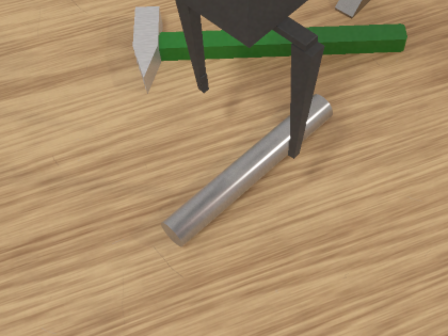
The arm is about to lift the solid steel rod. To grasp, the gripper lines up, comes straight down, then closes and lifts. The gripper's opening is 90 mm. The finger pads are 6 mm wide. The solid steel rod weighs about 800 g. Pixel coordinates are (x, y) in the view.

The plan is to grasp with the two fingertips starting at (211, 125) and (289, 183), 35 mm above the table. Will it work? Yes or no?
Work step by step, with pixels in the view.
Way in: clear.
Between the pads: nothing. They close 8 mm short of it.
Answer: No
